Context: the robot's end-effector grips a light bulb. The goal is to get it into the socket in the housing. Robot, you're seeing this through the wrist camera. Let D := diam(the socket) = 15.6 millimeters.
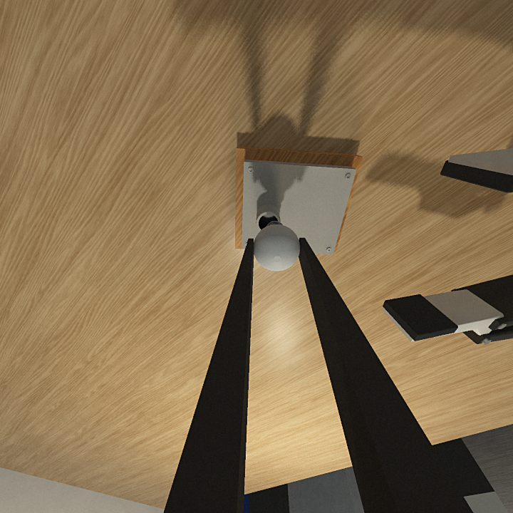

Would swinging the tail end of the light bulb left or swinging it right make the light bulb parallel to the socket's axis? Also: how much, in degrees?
right, 0.8°
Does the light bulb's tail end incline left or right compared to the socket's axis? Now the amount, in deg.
left, 0.8°
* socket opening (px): (268, 223)
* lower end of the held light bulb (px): (274, 229)
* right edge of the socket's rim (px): (278, 222)
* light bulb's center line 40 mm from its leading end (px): (276, 254)
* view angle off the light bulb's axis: 21.7°
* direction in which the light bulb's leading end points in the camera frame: [0.05, -0.48, 0.88]
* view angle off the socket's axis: 22.3°
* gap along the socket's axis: 9.4 mm
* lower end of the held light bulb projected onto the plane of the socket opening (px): (274, 224)
